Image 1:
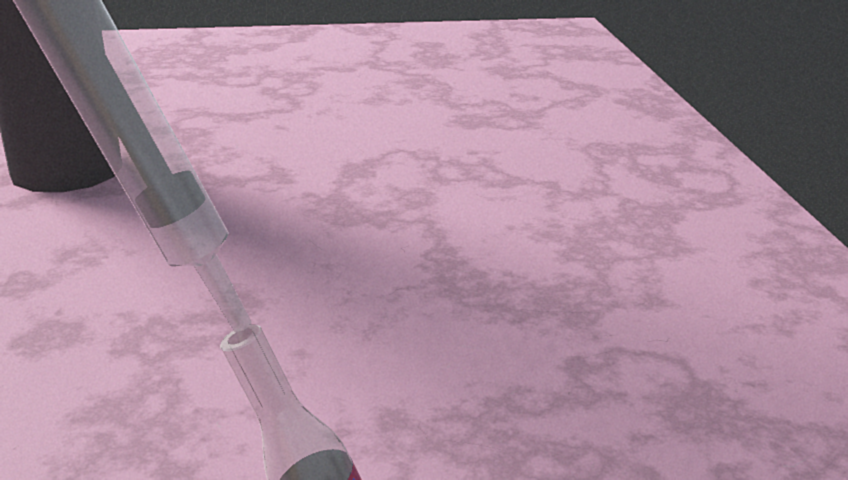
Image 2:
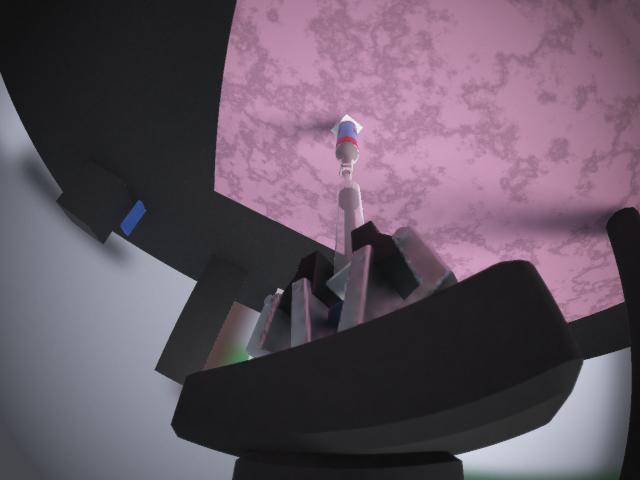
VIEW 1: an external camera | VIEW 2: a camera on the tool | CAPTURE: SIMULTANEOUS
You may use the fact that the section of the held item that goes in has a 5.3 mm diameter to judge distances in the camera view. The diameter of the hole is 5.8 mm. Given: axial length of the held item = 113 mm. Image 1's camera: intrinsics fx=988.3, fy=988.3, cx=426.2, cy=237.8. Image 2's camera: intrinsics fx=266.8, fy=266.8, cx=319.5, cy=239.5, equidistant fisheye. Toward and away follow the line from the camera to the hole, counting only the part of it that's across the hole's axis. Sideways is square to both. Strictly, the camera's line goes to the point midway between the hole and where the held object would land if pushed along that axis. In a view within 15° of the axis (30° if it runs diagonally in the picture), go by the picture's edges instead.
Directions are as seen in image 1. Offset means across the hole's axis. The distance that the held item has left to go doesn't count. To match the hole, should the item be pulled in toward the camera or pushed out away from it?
Pulled in

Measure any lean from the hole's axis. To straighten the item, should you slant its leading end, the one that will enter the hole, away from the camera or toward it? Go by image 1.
away

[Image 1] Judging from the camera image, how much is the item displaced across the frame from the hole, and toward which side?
1.4 mm toward the right

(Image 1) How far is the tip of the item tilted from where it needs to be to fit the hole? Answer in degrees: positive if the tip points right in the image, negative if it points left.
+2°

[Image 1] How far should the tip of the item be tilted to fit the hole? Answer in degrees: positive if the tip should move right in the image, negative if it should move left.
-2°
